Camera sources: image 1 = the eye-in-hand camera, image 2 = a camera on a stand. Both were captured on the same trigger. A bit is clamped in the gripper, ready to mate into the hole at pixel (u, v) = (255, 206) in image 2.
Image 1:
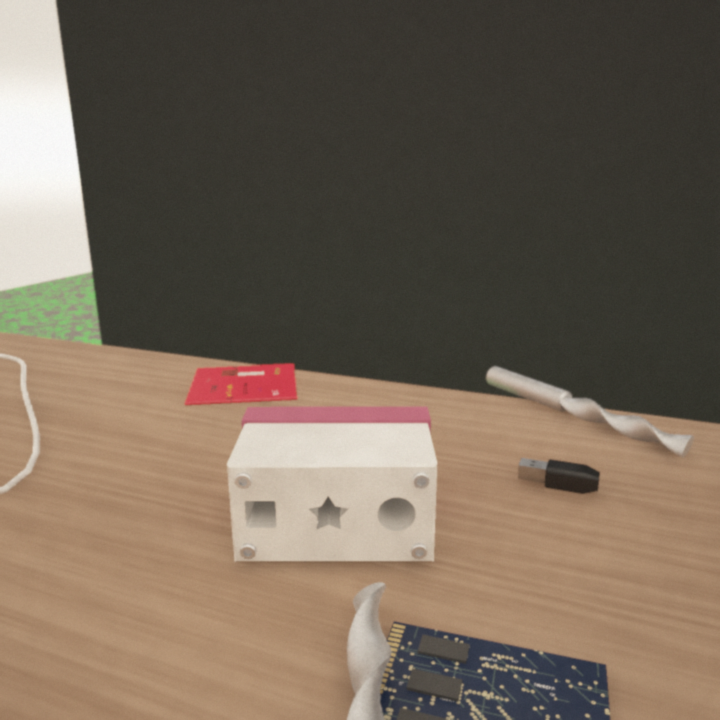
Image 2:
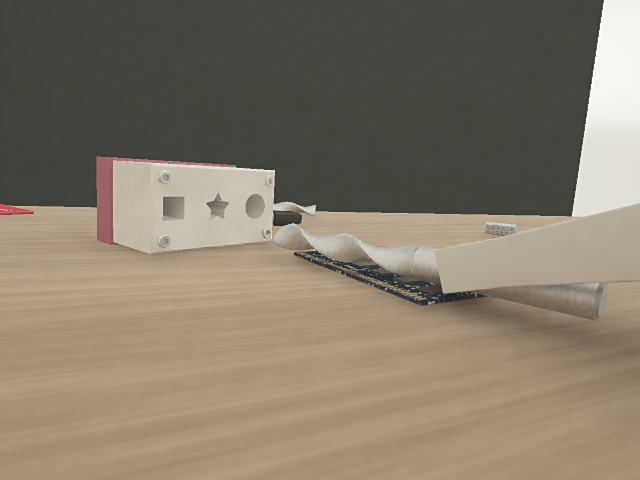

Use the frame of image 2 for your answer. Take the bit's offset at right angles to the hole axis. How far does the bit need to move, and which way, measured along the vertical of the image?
11.3 mm toward the top
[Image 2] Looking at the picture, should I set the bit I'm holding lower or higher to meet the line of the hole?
higher
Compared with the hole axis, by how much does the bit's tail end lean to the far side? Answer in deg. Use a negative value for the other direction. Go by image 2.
0
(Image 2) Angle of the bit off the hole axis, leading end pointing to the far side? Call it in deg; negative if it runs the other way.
0
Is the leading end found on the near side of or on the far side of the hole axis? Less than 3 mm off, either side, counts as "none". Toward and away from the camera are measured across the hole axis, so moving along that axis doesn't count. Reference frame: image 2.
near side
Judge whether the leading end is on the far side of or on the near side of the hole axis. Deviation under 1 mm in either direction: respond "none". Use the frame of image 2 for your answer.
near side
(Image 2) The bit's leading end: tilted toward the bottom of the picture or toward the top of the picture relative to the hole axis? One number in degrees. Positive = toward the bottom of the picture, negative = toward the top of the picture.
0
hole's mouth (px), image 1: (396, 514)
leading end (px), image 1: (369, 594)
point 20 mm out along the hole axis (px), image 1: (399, 547)
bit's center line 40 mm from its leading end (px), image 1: (369, 698)
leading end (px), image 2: (281, 234)
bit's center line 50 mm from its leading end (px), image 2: (368, 252)
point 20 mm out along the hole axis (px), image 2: (282, 210)
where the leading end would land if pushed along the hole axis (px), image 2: (239, 226)
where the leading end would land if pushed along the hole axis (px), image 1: (368, 539)
